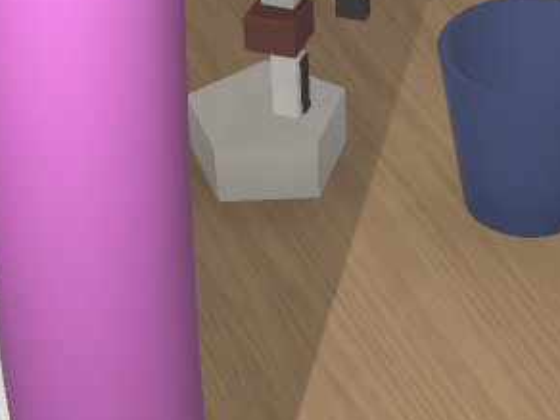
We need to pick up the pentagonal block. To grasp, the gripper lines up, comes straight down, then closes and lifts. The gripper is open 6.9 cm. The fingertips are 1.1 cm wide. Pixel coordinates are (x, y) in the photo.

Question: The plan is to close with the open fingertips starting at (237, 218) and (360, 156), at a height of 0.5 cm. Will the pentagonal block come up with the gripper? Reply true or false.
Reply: false
